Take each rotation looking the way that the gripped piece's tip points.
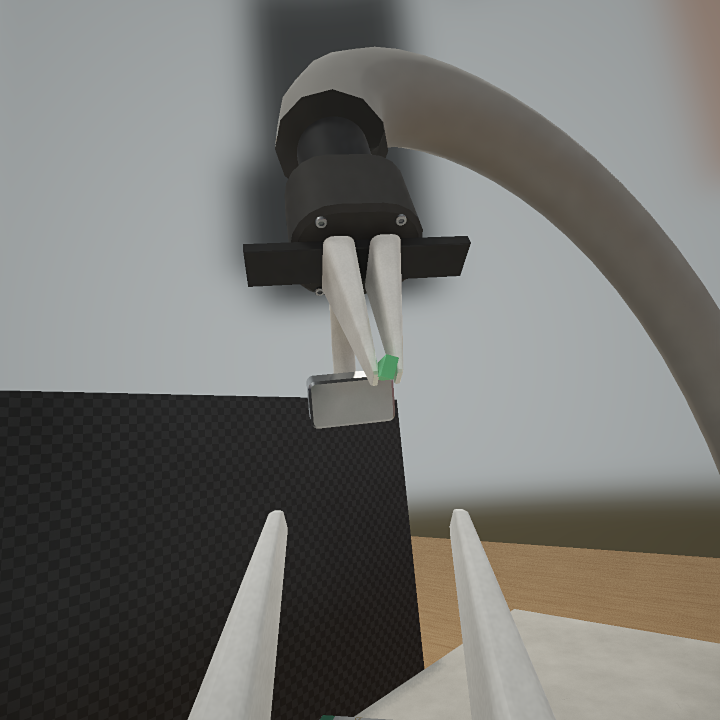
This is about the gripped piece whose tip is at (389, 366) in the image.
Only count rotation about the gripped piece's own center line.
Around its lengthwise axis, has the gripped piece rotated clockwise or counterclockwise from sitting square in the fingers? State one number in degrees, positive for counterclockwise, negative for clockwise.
20
